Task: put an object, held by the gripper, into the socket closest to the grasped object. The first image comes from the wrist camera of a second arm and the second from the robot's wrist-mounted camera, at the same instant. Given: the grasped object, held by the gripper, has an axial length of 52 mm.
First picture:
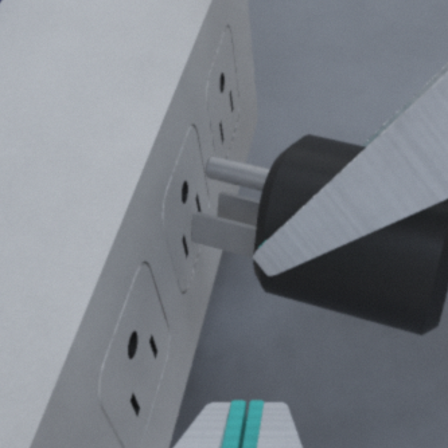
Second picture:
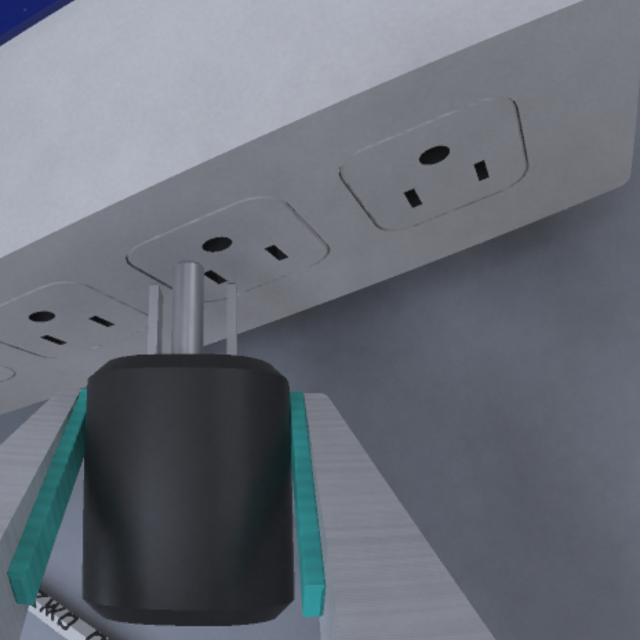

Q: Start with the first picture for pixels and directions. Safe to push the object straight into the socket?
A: No. Swing the object's tail end 9° toward the top of the picture and 8° further from the camera, pivoting on its tip. Twist it 25° anticlockwise, as seen from its tail end. Move the object 4.1 mm toward the bottom of the picture and 10.0 mm further from the camera. Then guide it straight in.

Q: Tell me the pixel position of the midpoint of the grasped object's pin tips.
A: (207, 192)

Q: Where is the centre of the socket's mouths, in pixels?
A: (188, 210)

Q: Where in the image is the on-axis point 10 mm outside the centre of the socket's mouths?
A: (232, 214)

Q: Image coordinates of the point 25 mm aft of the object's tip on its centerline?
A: (321, 221)

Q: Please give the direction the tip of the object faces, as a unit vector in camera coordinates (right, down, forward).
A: [-0.95, -0.24, 0.21]

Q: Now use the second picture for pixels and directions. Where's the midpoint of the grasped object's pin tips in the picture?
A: (191, 278)

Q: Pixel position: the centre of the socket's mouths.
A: (232, 256)

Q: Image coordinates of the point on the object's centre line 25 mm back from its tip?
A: (190, 433)

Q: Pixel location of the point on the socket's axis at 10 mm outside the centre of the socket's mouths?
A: (243, 307)

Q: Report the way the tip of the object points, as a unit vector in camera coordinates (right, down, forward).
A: [-0.02, -0.92, 0.40]

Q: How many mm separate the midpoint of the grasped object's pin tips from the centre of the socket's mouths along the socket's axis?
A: 6.4 mm

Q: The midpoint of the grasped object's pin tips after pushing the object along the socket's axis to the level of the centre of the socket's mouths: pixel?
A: (185, 243)

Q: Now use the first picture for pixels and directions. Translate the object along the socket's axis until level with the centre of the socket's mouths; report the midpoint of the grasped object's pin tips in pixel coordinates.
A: (177, 190)

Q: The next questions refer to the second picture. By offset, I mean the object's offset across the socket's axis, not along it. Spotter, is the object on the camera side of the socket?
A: Yes
